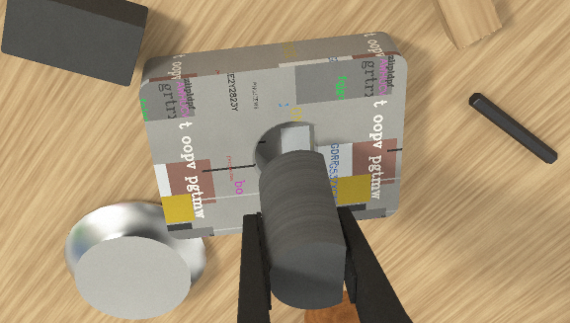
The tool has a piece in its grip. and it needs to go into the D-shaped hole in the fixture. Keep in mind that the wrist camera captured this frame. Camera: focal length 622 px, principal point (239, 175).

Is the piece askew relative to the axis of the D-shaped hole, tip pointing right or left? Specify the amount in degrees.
1 deg right
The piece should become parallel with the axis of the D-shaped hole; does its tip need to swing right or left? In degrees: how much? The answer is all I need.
1 deg left
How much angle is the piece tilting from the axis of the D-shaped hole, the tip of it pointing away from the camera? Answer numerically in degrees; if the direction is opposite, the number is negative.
-2
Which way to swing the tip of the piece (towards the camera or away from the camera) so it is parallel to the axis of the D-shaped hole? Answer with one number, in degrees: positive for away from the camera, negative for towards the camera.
+2
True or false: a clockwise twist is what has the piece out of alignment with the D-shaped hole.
True
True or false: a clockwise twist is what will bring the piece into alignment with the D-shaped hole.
False
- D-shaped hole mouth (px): (293, 156)
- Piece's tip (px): (299, 183)
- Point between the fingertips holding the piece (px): (295, 221)
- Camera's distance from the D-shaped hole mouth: 23.8 cm
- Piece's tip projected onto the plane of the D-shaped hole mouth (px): (293, 156)
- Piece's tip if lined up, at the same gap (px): (299, 183)
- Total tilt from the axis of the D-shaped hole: 3 deg
